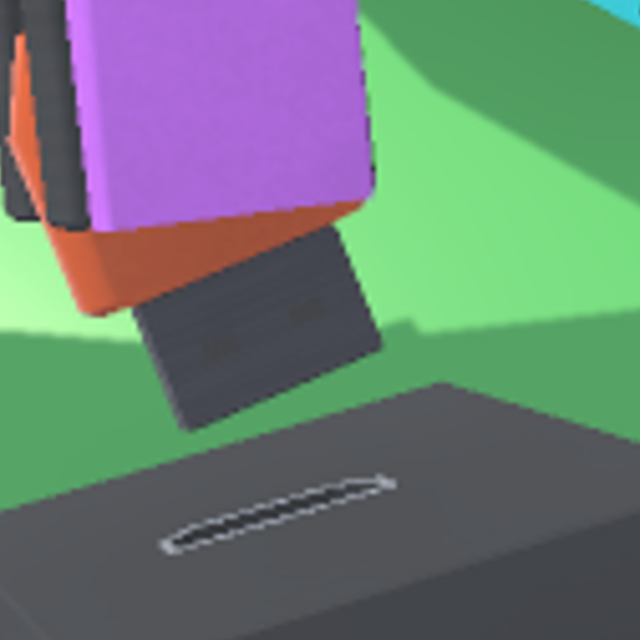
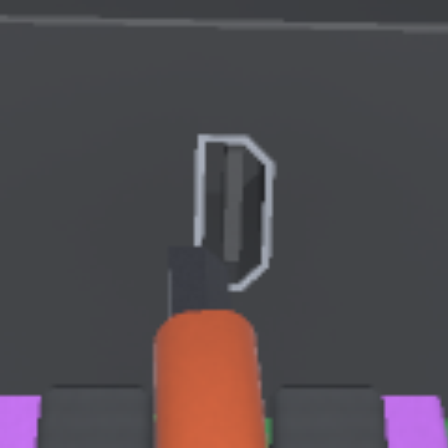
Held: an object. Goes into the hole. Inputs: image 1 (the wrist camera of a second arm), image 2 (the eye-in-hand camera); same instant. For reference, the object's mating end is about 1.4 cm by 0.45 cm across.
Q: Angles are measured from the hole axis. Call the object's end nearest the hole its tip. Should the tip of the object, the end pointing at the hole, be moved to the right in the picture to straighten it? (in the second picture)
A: Yes

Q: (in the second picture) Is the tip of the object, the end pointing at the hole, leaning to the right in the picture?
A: No

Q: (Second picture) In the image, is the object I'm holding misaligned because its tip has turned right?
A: No

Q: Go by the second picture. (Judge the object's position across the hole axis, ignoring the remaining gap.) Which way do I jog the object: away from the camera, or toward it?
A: toward

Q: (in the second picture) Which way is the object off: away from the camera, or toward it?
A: away

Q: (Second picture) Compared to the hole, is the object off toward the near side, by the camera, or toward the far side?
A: Toward the far side, 1.8 mm.

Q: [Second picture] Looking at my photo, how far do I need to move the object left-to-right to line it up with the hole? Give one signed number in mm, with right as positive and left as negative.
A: +2.7 mm

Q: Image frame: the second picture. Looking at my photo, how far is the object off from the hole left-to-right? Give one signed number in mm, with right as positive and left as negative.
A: -2.7 mm

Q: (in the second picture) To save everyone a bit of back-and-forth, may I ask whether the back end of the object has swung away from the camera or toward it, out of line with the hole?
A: Toward
